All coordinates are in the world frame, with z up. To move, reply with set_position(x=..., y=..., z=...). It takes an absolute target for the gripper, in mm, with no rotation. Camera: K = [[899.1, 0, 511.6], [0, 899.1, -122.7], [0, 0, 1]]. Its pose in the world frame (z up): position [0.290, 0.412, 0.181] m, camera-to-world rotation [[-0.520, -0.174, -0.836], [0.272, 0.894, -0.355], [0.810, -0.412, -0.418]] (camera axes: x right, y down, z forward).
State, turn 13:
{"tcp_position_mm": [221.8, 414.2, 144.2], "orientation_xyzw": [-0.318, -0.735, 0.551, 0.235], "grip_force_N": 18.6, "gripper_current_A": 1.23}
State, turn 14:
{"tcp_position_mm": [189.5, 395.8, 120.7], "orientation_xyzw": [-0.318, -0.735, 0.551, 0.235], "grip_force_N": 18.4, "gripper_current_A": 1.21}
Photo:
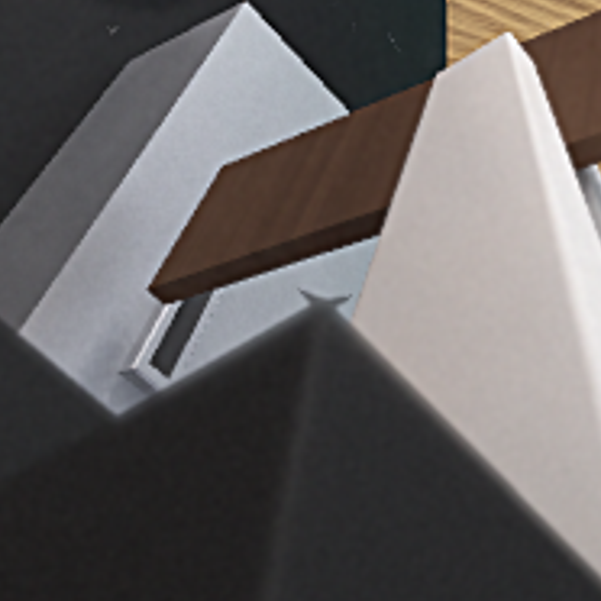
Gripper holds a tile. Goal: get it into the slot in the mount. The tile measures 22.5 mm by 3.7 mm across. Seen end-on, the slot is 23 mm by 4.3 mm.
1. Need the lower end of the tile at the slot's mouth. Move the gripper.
set_position(x=182.6, y=404.9, z=110.6)
